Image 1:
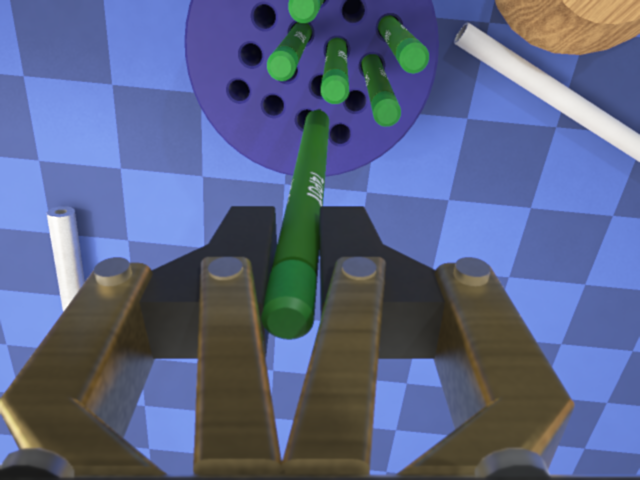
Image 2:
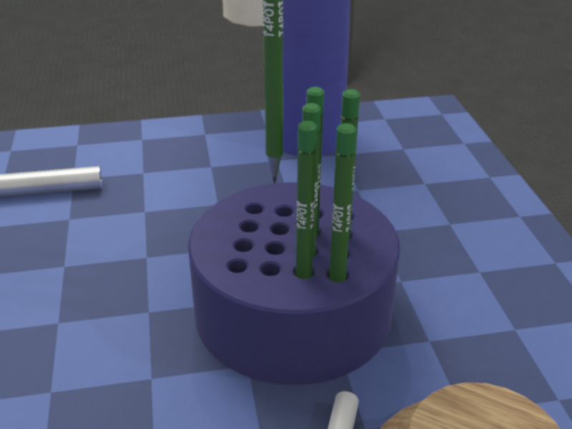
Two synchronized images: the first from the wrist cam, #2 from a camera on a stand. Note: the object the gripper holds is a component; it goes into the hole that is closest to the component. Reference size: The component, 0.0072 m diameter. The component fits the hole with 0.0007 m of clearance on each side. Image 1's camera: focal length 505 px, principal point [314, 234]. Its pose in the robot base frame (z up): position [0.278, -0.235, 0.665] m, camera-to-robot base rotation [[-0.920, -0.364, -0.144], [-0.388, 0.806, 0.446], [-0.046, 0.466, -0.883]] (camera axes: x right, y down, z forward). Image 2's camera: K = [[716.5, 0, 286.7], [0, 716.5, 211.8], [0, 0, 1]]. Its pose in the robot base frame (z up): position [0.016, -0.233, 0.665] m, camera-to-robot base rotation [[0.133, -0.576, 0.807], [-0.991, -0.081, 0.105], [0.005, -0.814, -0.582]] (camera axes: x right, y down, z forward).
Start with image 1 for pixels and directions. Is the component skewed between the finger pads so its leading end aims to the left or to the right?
Right
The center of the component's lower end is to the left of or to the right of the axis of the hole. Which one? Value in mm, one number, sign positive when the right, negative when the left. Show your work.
Leading end at [319, 109], hole at [321, 86]
Gap along the axis ≈ 35.3 mm
Pushed straight in, it lands at [322, 87]
Its miss has a component of 1.4 px to the right
Scale that way ≈ 2.56 px/mm
Offset = 1.4 / 2.56 = 0.5 mm
Final answer: 0.5
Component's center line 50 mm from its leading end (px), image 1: [311, 160]
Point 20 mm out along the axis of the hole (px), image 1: [319, 97]
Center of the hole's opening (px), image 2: [275, 247]
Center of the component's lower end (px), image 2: [274, 183]
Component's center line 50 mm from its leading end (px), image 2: [273, 74]
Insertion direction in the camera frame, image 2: [0.00, 0.81, 0.58]
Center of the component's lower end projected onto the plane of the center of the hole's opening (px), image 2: [275, 248]
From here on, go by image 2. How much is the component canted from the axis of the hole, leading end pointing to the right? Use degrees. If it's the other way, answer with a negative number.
0
